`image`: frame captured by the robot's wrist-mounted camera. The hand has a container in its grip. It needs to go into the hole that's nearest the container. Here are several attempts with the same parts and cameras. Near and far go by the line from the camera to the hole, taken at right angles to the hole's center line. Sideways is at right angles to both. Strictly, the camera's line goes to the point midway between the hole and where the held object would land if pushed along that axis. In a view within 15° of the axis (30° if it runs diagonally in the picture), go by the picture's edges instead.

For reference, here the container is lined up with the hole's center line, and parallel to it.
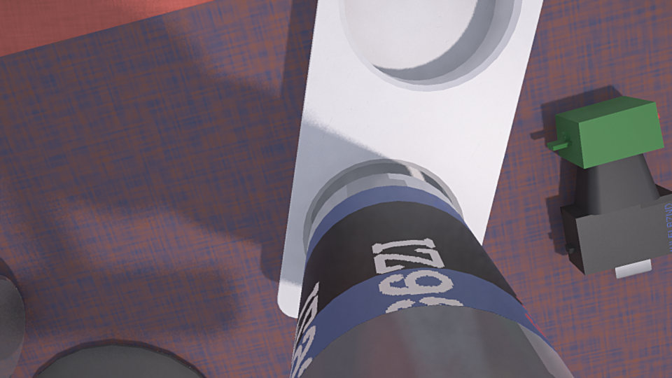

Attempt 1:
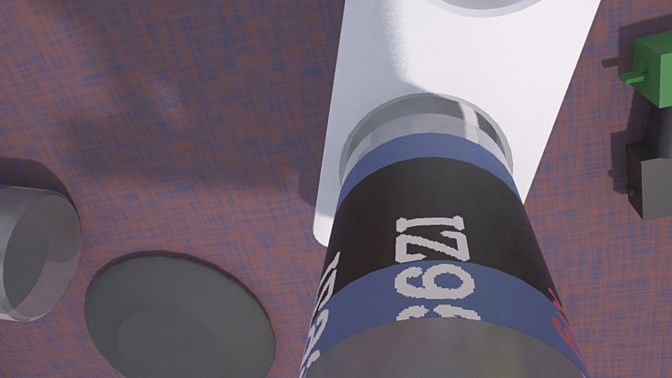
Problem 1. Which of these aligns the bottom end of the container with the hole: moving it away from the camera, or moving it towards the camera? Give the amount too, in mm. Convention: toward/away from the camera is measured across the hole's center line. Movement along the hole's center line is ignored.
towards, 0.4 mm
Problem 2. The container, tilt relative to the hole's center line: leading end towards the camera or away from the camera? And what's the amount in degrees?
0 degrees
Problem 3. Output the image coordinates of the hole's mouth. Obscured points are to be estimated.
[424, 175]
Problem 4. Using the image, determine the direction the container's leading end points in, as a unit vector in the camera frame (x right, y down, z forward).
[0.12, -0.49, 0.87]

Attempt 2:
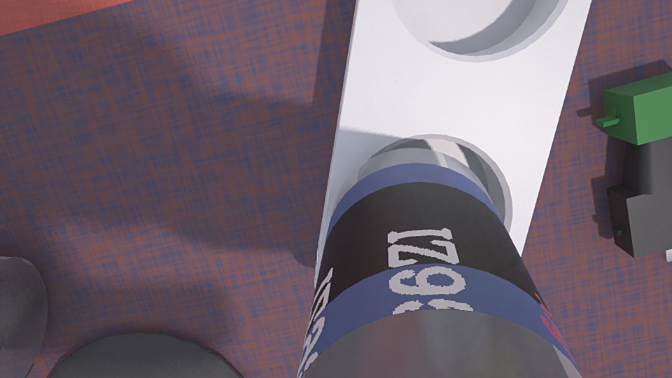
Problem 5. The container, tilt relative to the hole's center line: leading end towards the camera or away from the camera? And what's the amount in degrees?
towards, 3 degrees
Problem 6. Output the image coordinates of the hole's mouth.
[427, 218]
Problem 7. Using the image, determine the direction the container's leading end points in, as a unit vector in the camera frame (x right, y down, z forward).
[0.08, -0.37, 0.93]

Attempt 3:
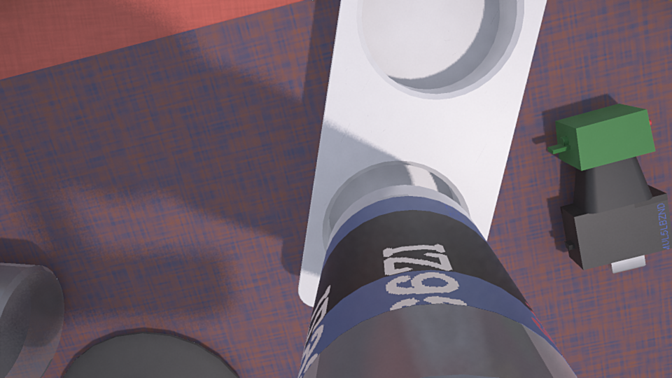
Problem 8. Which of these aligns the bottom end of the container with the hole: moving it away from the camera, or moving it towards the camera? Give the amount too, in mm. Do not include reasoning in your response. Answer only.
0.0 mm
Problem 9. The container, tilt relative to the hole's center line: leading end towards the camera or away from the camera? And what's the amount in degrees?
away, 2 degrees
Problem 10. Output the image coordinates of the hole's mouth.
[396, 233]
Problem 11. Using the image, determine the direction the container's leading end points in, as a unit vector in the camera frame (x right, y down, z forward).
[0.06, -0.24, 0.97]

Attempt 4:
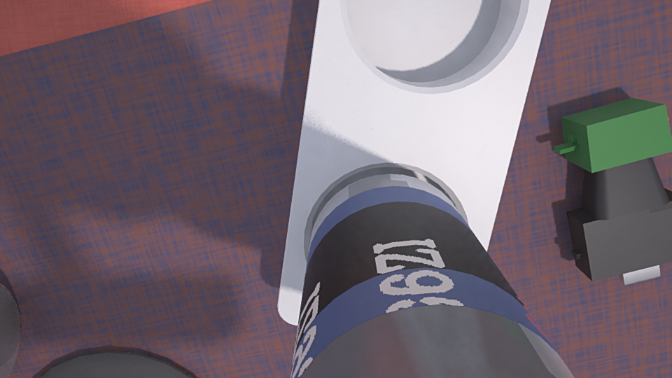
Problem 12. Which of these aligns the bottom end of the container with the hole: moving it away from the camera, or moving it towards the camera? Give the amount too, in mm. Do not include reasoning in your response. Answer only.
away, 0.1 mm
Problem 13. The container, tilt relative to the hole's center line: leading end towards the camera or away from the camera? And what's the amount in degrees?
0 degrees
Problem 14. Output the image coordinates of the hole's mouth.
[386, 243]
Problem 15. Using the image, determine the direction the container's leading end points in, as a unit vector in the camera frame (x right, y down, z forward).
[0.01, -0.28, 0.96]

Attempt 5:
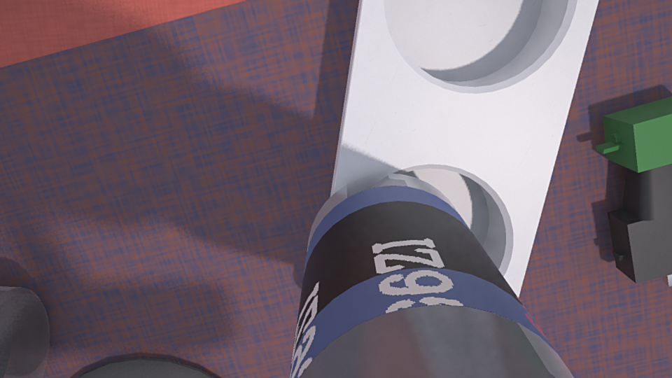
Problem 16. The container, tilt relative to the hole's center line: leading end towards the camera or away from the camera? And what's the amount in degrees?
0 degrees
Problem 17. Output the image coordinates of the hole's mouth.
[428, 246]
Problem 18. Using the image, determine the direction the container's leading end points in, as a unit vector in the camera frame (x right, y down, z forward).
[0.00, -0.28, 0.96]

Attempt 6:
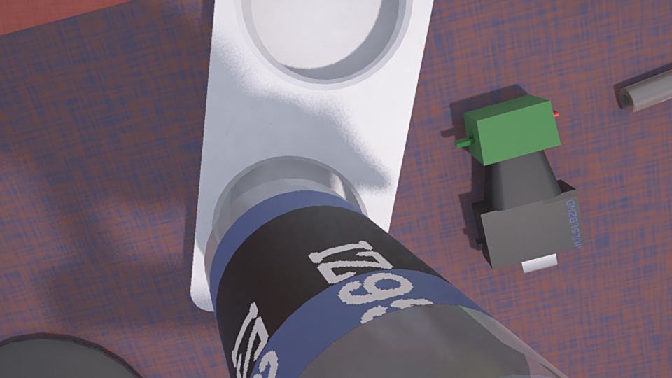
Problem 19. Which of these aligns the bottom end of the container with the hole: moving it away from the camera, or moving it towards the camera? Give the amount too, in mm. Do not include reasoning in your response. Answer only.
towards, 0.2 mm
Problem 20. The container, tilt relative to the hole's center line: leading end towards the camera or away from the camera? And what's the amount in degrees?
away, 5 degrees
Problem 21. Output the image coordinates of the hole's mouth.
[291, 232]
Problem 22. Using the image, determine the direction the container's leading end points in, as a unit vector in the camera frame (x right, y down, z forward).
[-0.33, -0.26, 0.91]

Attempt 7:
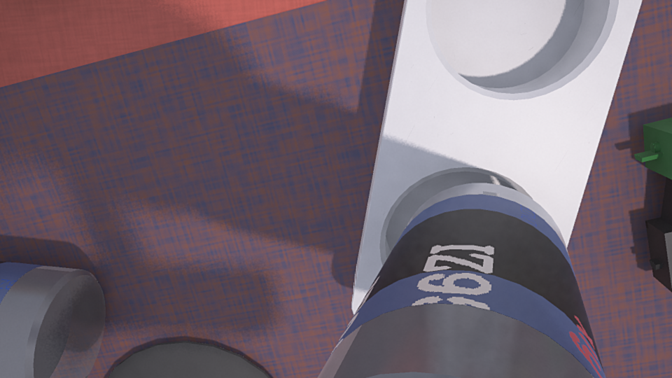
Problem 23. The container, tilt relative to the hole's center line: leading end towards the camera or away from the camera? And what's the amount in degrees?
away, 6 degrees
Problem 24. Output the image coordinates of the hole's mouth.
[462, 247]
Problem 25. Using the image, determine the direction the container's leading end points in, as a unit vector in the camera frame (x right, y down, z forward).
[0.31, -0.24, 0.92]
